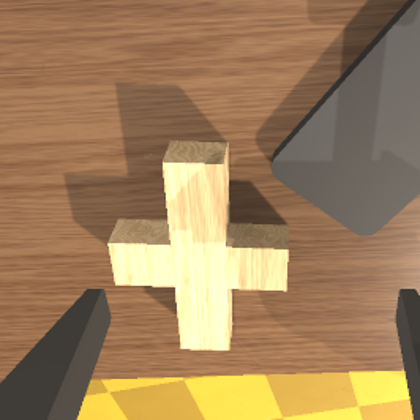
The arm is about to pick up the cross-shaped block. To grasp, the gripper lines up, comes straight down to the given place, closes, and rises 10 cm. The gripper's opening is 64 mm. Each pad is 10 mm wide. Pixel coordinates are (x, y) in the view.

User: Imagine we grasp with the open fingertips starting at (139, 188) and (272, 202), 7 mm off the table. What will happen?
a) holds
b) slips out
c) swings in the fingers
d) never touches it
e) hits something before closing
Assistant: a
